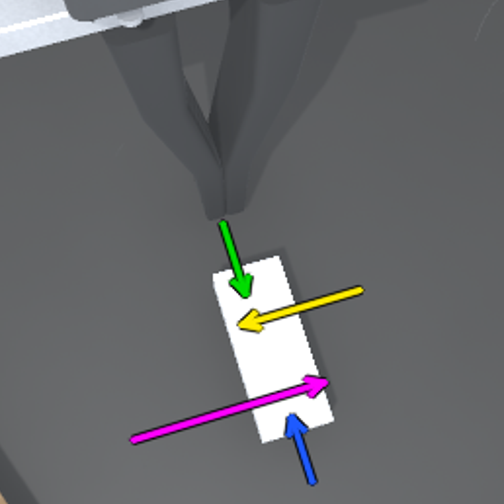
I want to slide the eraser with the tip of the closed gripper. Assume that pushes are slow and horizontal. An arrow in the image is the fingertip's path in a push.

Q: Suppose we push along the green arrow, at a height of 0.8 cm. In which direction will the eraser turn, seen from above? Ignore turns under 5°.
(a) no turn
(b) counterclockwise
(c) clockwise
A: a
